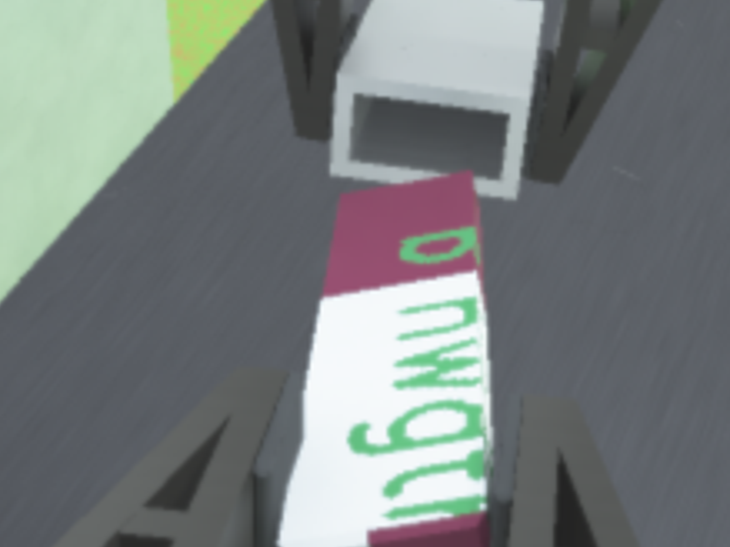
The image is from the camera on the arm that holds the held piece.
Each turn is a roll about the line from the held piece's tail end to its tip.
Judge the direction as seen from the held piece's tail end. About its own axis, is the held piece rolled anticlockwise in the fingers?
Yes
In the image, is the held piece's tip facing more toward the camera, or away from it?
Away
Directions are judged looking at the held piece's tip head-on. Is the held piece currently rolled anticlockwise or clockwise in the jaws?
Clockwise
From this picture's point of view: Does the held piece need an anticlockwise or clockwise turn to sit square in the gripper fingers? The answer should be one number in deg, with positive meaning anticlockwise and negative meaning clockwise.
-14
